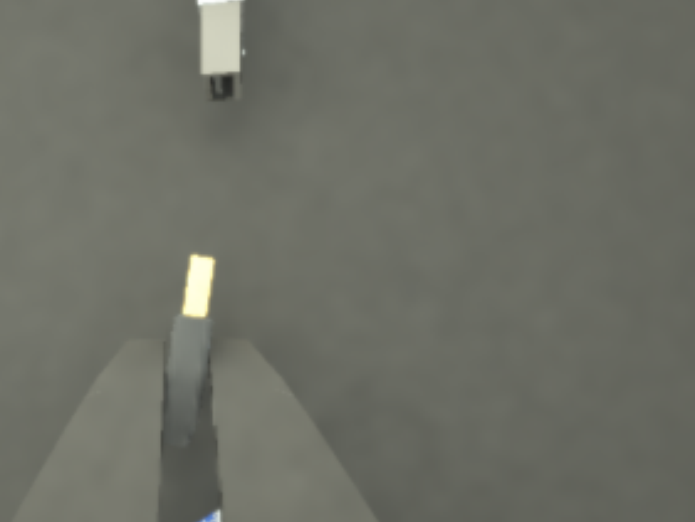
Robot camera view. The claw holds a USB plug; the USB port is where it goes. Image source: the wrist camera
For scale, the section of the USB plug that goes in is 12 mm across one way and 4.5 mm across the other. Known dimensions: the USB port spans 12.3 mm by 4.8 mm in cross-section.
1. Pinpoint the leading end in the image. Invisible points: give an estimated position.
(202, 260)

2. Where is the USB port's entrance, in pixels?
(222, 87)

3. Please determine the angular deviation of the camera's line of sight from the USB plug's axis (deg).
84 degrees

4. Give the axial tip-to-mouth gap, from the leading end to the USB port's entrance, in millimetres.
37.3 mm

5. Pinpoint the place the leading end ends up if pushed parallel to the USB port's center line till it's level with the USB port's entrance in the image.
(202, 88)

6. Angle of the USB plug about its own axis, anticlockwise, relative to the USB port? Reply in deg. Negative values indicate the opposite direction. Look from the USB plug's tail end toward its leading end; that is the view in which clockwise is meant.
-6

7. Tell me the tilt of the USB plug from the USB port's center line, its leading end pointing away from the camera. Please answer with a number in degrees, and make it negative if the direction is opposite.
-1

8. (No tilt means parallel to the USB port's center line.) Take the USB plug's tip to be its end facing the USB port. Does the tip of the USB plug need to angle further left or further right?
Further left
